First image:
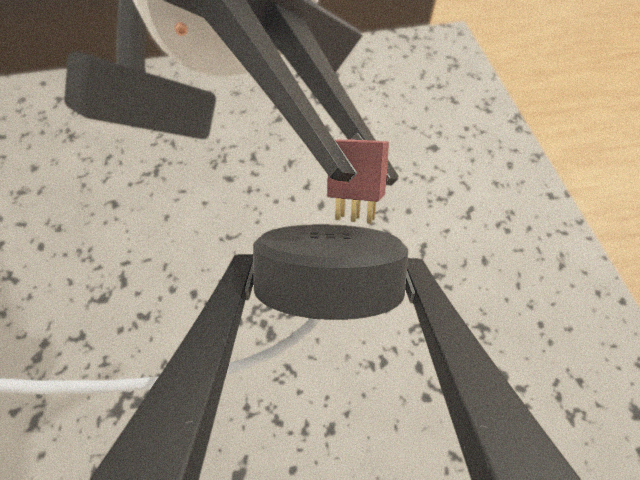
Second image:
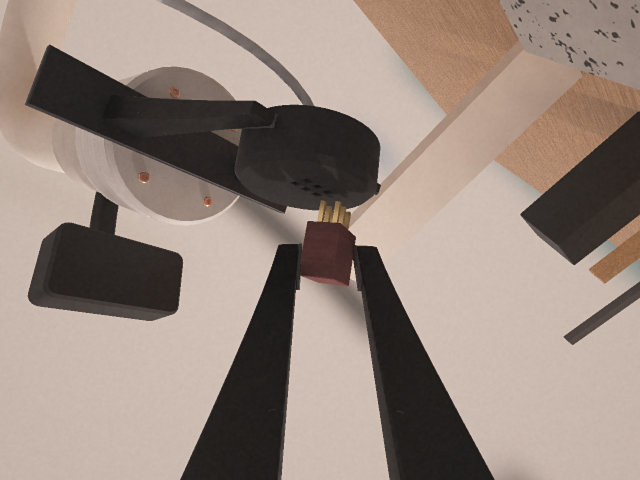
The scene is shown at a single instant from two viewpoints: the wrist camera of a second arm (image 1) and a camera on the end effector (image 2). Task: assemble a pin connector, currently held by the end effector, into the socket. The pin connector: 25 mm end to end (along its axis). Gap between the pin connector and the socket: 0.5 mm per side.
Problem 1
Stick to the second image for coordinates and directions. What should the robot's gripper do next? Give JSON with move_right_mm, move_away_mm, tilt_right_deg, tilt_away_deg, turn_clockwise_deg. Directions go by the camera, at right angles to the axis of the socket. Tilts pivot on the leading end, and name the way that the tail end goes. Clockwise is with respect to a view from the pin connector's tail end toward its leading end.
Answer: {"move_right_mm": -8.7, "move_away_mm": -2.7, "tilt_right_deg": 2, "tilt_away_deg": -2, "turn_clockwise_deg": -19}

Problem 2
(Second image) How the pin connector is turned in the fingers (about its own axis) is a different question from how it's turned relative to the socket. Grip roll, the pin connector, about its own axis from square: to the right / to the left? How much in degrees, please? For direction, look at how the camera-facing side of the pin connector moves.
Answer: left, 23°
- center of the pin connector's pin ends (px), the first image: (355, 219)
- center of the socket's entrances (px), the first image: (330, 235)
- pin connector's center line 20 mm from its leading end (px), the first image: (358, 156)
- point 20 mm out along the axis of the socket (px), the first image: (332, 170)
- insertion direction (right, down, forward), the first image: [-0.03, 0.97, 0.24]
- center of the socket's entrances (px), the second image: (311, 188)
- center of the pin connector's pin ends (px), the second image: (336, 206)
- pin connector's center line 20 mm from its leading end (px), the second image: (326, 266)
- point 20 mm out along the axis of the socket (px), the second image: (303, 248)
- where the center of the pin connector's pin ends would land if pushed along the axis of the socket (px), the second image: (337, 194)
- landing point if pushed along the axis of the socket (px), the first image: (354, 233)
